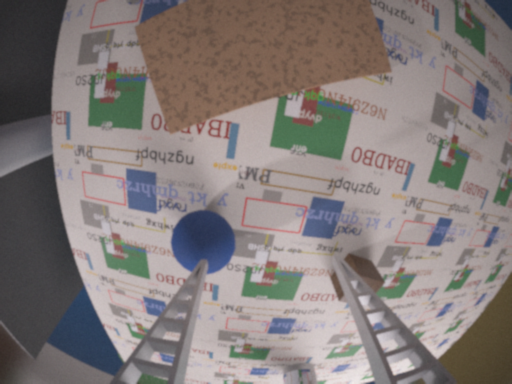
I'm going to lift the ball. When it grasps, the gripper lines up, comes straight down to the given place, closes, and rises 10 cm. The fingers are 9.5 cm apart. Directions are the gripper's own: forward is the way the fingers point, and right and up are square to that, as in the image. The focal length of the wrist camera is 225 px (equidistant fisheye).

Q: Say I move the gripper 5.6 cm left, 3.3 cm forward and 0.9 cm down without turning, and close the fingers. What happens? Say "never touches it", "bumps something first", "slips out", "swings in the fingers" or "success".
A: success
